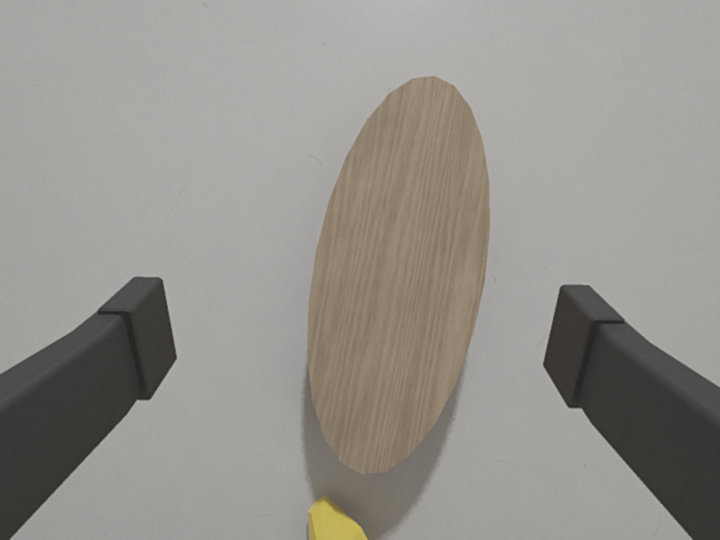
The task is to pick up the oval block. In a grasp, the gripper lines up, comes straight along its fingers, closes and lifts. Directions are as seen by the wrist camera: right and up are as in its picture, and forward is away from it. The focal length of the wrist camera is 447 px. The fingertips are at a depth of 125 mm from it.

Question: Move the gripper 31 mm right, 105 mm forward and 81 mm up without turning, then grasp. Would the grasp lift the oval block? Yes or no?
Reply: Yes

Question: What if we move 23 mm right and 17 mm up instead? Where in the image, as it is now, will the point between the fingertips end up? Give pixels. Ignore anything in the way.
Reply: (444, 262)

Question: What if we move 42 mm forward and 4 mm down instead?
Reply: (360, 320)
